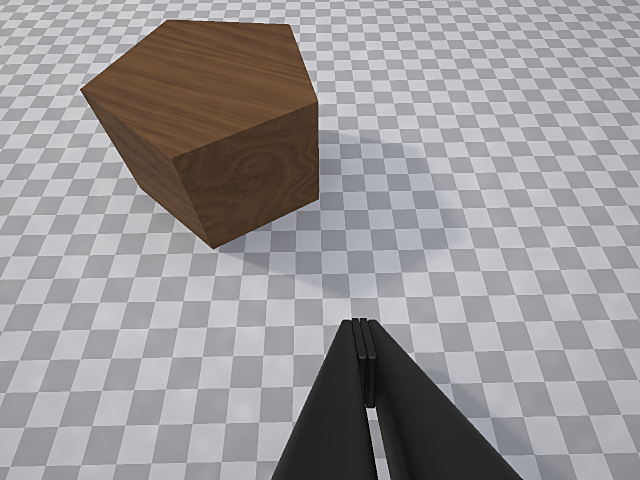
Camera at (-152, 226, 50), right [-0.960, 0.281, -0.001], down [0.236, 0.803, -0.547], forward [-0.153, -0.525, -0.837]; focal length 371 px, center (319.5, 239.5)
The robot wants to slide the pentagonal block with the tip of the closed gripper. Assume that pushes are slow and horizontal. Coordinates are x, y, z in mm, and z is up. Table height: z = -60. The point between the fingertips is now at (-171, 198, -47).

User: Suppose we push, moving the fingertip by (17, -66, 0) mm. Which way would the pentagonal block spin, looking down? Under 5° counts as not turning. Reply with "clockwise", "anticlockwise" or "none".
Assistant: none

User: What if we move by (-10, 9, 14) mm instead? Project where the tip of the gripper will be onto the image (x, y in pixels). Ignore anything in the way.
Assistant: (417, 346)
